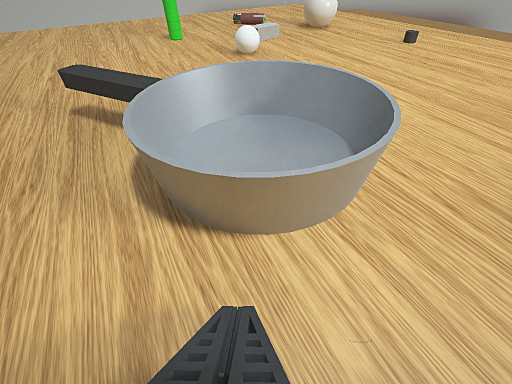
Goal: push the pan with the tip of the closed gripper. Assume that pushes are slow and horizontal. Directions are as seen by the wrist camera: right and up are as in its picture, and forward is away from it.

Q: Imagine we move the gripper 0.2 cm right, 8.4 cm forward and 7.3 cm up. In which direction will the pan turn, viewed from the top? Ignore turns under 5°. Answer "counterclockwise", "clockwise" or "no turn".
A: no turn

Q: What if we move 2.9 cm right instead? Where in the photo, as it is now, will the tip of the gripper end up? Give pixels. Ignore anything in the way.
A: (314, 320)

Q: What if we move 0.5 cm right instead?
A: (250, 320)

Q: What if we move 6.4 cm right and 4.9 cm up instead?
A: (409, 188)
